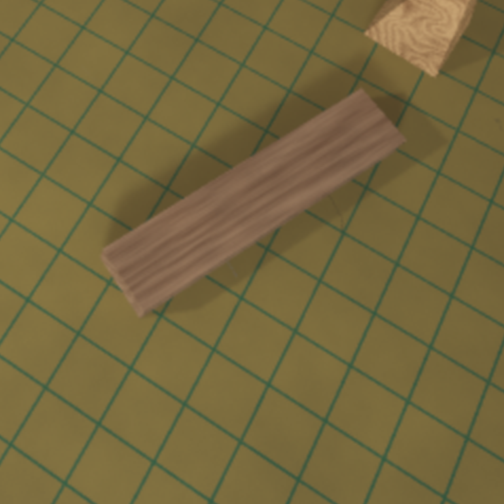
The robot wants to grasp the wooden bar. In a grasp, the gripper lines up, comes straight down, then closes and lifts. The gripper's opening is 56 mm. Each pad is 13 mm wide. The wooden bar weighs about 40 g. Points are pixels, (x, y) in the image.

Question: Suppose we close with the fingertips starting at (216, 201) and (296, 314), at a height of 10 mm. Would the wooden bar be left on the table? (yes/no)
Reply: yes
